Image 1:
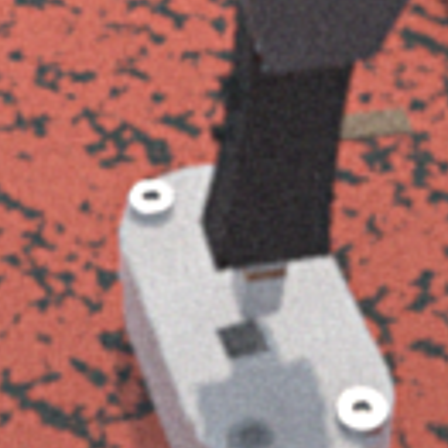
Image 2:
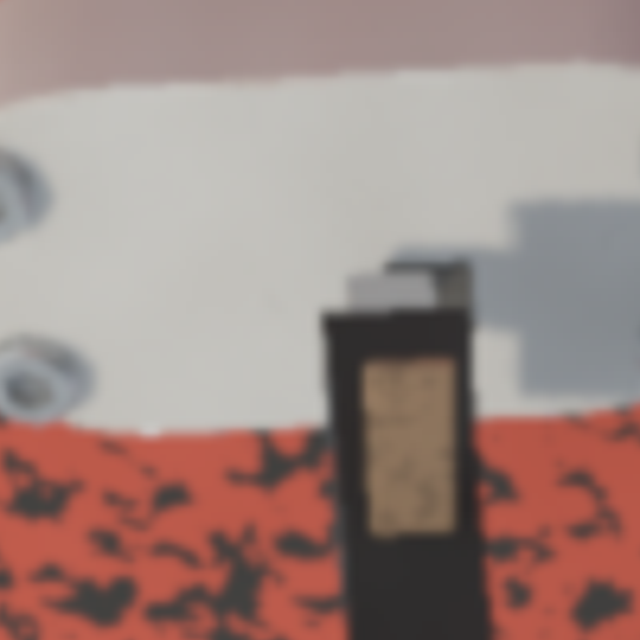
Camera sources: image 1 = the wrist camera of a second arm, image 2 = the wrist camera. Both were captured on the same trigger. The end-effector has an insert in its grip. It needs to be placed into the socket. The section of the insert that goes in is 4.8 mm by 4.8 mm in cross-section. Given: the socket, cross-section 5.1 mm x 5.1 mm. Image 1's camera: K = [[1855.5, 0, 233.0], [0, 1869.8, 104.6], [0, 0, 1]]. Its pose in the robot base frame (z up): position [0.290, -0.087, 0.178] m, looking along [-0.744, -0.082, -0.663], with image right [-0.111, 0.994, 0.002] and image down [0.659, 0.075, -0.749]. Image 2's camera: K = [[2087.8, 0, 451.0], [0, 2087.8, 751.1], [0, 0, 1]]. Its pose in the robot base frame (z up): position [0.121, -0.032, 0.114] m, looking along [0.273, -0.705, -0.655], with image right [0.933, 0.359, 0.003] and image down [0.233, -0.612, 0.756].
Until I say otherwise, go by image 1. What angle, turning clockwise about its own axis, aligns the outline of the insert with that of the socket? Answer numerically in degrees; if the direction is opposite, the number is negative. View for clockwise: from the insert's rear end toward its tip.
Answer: -3
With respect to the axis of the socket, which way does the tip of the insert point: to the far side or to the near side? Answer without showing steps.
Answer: far side
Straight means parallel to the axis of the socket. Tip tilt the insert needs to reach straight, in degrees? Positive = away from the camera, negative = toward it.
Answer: -2°
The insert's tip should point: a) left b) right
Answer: b
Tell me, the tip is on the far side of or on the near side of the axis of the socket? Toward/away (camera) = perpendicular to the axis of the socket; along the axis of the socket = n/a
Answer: far side
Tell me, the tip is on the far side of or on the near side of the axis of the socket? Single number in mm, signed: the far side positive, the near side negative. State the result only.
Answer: 3
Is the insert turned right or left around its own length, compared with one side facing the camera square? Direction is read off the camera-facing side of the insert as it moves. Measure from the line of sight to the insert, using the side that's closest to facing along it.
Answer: right
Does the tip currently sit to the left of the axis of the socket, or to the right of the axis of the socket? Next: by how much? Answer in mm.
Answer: right, 1 mm
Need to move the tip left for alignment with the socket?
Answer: yes
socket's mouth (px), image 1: (242, 339)
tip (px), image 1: (253, 308)
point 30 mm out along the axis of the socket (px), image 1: (243, 148)
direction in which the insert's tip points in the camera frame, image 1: [-0.09, 0.72, 0.69]
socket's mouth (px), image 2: (429, 299)
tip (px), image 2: (388, 294)
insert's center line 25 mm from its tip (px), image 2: (411, 575)
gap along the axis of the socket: 2 mm
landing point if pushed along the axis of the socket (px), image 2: (389, 270)
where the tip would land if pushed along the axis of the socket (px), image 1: (253, 321)
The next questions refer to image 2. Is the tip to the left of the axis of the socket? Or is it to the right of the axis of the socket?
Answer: left
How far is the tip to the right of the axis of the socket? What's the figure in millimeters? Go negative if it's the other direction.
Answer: -2
